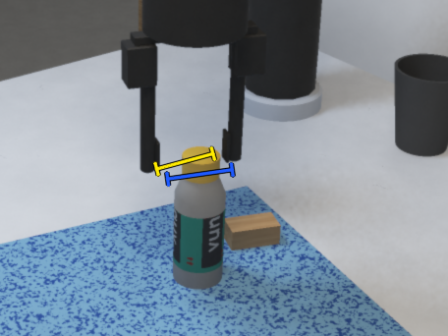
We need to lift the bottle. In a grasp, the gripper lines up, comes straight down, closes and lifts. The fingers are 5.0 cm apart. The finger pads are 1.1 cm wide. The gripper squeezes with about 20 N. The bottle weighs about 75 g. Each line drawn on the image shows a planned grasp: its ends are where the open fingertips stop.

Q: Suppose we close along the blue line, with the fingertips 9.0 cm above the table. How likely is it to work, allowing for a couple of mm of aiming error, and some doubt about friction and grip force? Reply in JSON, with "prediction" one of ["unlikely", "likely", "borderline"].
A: {"prediction": "likely"}
